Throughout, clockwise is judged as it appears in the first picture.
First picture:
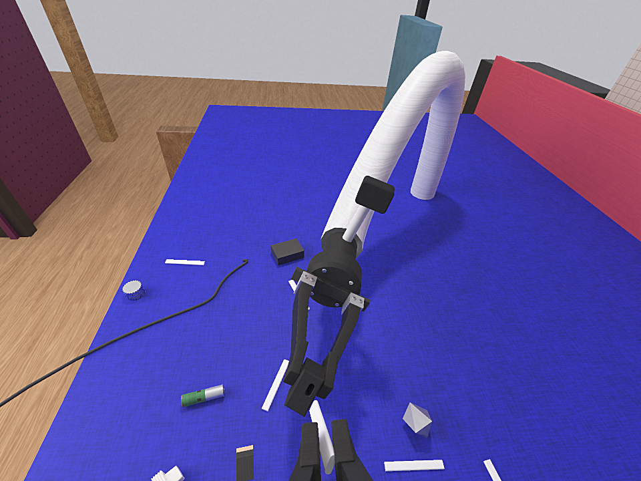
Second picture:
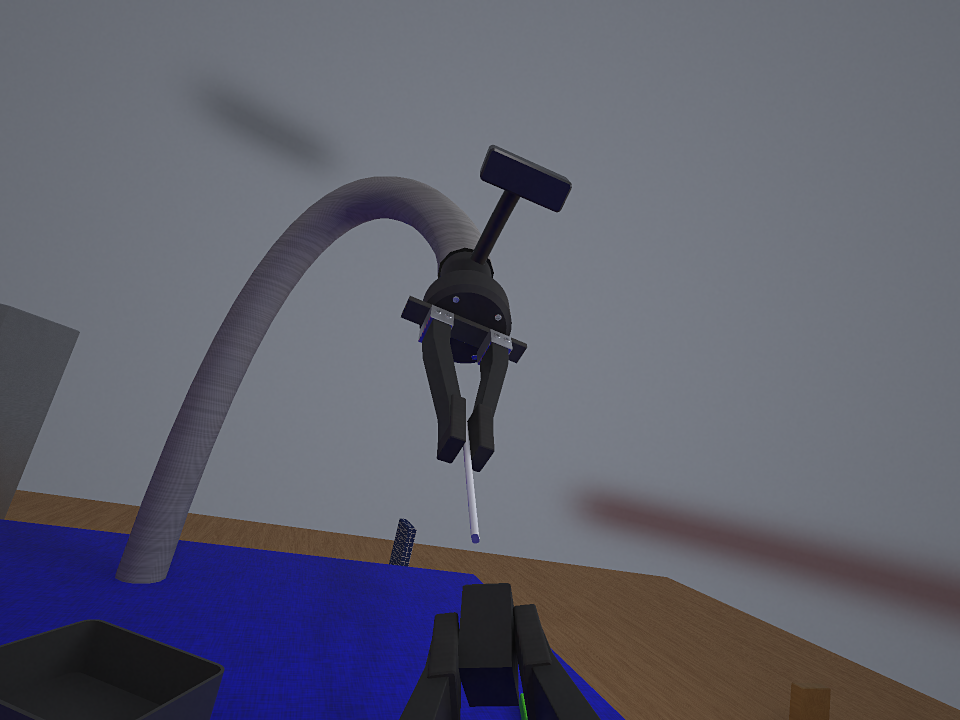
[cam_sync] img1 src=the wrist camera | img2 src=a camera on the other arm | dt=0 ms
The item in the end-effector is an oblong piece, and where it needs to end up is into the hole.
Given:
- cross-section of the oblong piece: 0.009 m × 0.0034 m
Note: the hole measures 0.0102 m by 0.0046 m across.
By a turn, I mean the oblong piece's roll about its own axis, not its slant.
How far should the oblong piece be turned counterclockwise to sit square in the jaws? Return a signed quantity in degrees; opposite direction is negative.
32
